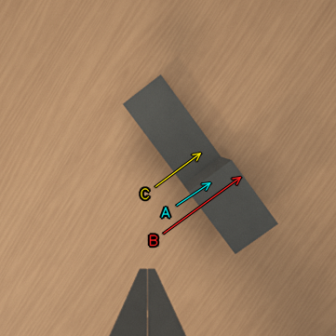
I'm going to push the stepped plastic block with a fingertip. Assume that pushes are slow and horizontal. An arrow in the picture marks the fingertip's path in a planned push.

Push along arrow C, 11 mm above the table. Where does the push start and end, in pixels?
From [155, 186] to [200, 153]

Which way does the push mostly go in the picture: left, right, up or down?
right

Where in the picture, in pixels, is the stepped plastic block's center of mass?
[209, 180]

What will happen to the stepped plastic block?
It slides, and turns clockwise by about 30° (seen from above).
